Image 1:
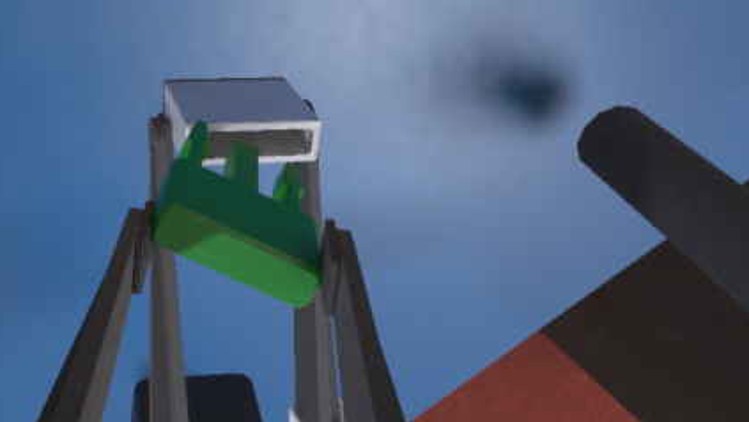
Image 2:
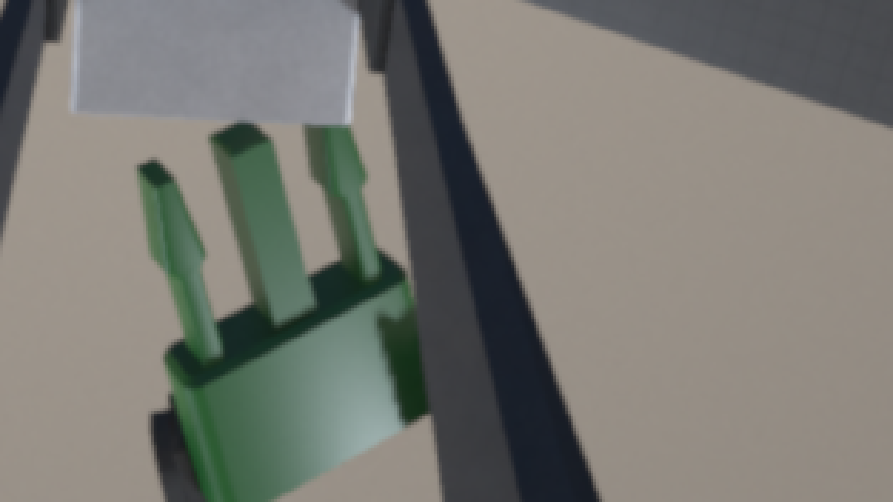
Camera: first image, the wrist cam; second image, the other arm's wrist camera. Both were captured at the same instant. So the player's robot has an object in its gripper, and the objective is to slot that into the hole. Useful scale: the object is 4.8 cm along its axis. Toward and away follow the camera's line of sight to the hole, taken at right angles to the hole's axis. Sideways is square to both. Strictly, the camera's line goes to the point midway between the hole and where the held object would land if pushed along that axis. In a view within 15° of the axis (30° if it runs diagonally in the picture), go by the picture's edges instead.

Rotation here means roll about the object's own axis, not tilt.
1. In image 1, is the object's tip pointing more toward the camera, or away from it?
away

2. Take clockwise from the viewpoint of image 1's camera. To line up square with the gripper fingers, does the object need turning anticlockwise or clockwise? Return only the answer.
anticlockwise

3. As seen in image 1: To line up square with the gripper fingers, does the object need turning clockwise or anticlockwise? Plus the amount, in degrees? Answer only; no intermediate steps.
anticlockwise, 21°

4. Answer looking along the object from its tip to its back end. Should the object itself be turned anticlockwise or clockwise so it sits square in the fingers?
clockwise

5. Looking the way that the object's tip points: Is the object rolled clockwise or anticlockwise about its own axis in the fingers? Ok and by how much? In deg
clockwise, 21°
